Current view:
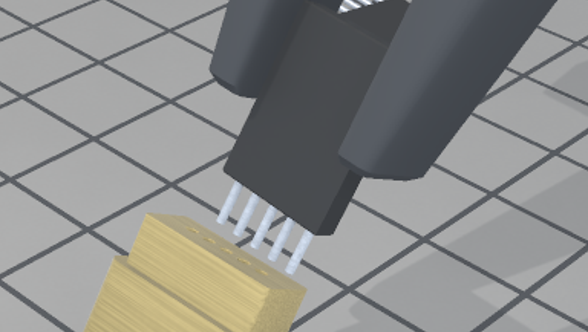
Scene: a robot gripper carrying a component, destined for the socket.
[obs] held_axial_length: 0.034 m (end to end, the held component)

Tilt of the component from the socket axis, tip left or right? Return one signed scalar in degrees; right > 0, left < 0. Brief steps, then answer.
Tip at (254, 246)
30 mm back along its center line: (347, 59)
If it were straight, that would be at (339, 53)
The difference has a component of 9.8 px right
At about 7.26 px/mm, that's 9.8 / 7.26 = 1.3 mm
Its rear end leans asin(1.3 / 30) = 2° that way, so its tip points left
So: -2
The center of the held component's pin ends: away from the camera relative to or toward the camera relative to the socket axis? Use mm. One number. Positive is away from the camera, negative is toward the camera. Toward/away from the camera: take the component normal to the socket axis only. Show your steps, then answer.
Tip at (254, 246), socket at (226, 250)
Gap along the axis ≈ 3.1 mm
Pushed straight in, it lands at (245, 265)
Its miss has a component of 6.1 px toward the camera
Scale that way ≈ 1.54 px/mm
Offset = 6.1 / 1.54 = 4.0 mm
So: -4.0
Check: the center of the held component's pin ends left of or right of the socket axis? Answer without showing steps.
right
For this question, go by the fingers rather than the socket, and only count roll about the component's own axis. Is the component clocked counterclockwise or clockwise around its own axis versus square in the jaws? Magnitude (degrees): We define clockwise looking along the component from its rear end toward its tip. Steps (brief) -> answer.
Across its tip, its midline runs from (217, 220) to (292, 274)
Square in the fingers, that would run from (217, 220) to (292, 274)
So it's rolled about 0°
So: 0 degrees
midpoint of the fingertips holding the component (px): (310, 130)
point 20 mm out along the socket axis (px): (280, 126)
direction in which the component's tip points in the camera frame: [-0.40, 0.85, 0.35]
